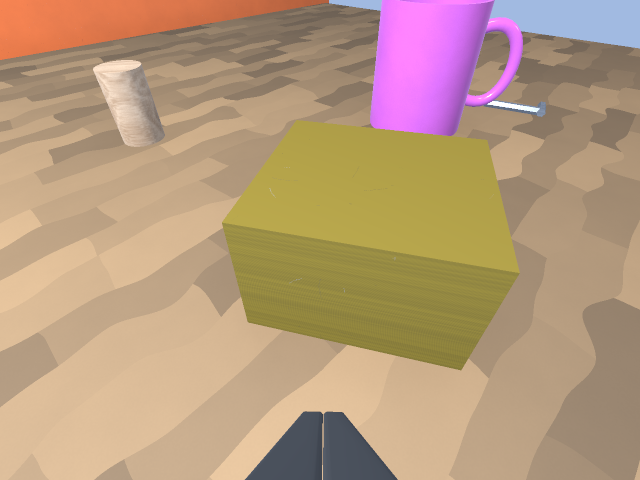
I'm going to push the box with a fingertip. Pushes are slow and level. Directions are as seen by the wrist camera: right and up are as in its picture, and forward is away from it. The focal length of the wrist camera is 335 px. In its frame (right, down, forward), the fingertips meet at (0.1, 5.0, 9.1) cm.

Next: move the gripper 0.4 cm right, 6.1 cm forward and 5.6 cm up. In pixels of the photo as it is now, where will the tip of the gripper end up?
(330, 225)

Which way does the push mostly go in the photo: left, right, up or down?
up

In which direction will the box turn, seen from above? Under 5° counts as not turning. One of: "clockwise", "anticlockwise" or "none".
clockwise
